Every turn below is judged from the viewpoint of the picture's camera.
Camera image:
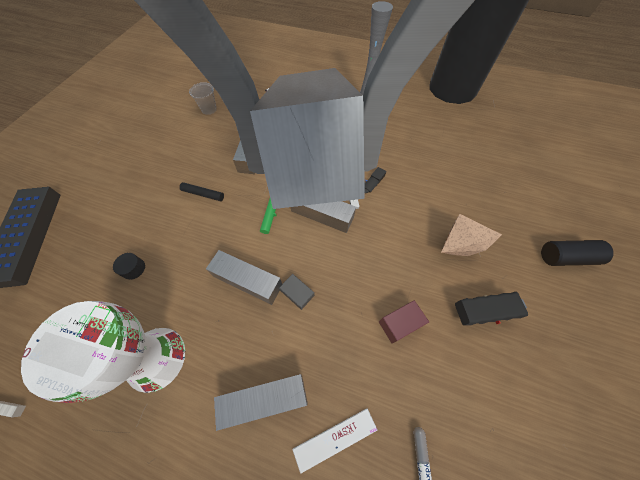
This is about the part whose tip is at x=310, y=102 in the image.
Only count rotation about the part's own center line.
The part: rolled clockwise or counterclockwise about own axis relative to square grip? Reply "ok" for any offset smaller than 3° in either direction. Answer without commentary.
counterclockwise

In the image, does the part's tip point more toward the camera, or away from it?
away
